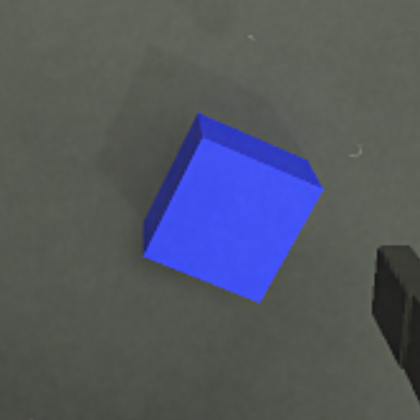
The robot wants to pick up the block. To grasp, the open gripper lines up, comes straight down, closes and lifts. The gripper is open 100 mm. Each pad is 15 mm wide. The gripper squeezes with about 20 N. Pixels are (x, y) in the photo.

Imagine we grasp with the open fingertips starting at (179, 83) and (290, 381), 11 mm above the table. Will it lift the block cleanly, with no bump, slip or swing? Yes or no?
Yes
